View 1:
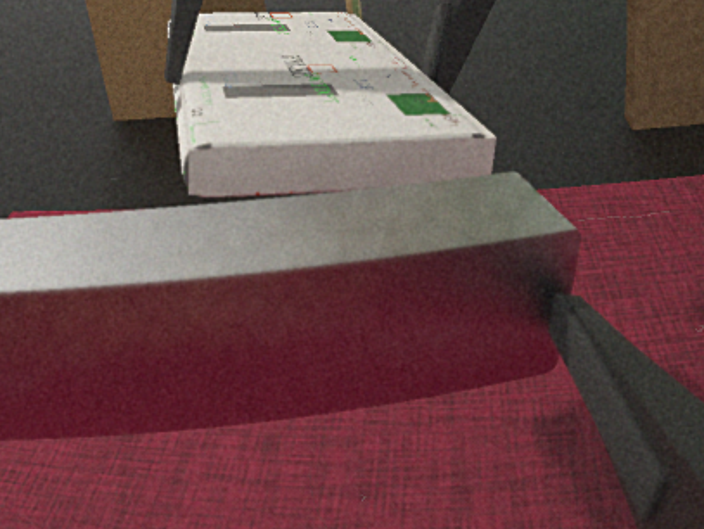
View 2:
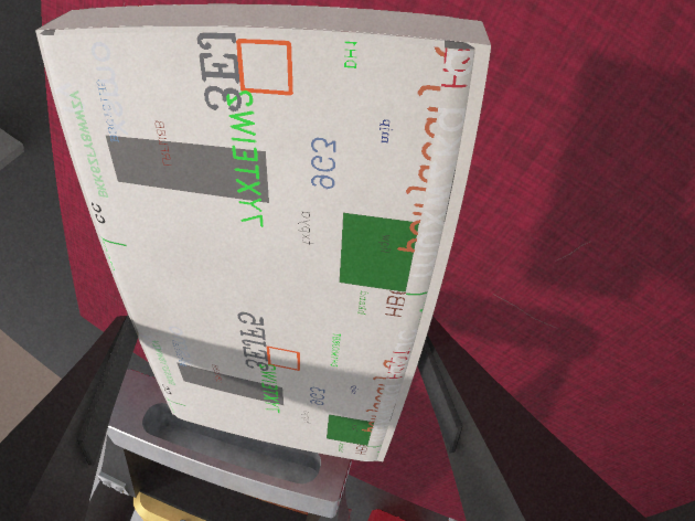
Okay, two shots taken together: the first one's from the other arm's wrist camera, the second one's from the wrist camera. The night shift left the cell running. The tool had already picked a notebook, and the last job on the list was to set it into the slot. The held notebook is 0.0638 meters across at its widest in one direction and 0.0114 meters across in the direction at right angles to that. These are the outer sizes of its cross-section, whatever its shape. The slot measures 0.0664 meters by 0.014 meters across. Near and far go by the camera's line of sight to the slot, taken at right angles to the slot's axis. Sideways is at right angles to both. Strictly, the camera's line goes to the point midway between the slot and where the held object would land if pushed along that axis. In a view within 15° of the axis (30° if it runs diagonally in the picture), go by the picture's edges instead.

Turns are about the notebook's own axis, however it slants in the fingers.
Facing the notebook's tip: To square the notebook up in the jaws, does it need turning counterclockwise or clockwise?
clockwise

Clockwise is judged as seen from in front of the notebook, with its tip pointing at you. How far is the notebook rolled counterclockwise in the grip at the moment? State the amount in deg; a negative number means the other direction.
17

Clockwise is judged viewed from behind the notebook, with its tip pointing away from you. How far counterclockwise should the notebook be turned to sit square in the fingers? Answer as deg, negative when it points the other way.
17

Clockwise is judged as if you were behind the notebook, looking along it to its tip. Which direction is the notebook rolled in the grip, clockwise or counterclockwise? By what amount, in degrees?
clockwise, 17 degrees
